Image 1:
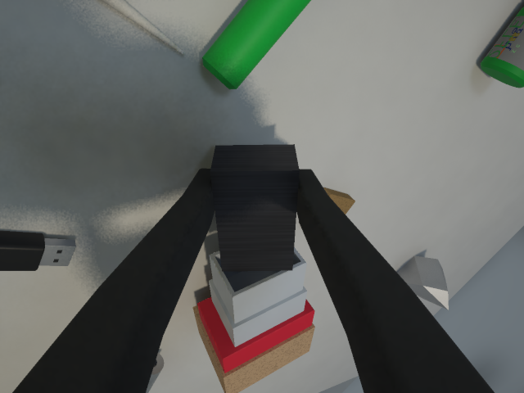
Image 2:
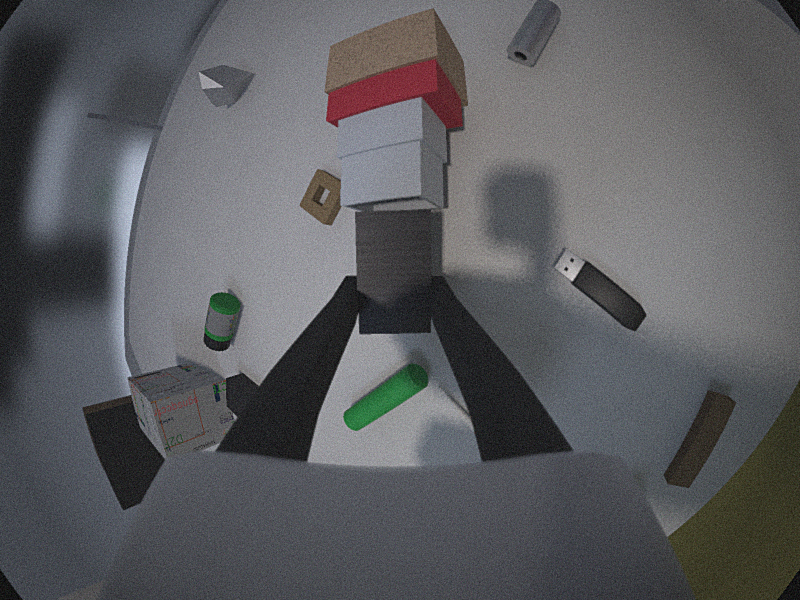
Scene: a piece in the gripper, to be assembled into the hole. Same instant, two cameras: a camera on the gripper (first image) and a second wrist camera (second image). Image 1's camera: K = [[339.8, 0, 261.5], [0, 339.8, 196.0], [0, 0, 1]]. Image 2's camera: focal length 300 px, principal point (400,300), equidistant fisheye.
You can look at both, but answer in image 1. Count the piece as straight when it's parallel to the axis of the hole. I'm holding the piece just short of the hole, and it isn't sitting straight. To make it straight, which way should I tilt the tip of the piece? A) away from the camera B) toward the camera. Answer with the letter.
A
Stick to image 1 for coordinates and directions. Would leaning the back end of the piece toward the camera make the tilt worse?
No
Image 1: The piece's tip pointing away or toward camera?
toward
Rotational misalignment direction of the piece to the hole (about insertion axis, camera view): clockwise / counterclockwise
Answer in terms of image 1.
clockwise
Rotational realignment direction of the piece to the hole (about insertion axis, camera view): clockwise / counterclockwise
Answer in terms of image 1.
counterclockwise
